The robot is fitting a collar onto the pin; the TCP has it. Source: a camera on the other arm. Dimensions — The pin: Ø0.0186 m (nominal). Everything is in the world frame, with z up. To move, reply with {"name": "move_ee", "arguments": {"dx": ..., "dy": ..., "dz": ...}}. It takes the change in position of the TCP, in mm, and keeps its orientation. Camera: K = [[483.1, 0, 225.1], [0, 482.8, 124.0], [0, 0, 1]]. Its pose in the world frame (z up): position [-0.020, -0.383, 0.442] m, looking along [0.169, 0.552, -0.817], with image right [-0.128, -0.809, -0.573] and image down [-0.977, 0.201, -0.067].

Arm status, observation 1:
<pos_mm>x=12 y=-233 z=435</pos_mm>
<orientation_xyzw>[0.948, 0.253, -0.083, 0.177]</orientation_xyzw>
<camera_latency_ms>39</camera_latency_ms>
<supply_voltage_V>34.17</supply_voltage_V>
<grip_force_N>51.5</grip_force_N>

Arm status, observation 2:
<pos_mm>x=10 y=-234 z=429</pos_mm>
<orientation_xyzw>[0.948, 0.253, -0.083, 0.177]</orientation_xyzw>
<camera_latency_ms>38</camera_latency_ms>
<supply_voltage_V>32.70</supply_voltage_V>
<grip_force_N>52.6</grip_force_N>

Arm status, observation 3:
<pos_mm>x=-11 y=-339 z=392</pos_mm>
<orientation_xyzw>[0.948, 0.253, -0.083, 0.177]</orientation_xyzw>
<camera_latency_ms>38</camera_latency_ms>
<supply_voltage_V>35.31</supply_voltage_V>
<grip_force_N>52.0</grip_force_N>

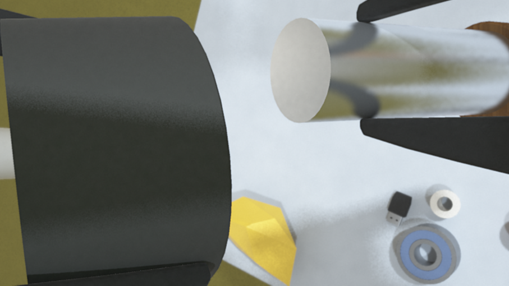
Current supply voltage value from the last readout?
35.31 V
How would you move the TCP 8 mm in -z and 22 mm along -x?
{"name": "move_ee", "arguments": {"dx": -22, "dy": 0, "dz": -8}}
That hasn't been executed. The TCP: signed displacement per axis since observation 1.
x=-23 y=-106 z=-43
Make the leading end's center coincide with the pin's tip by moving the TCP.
{"name": "move_ee", "arguments": {"dx": 13, "dy": -8, "dz": -25}}
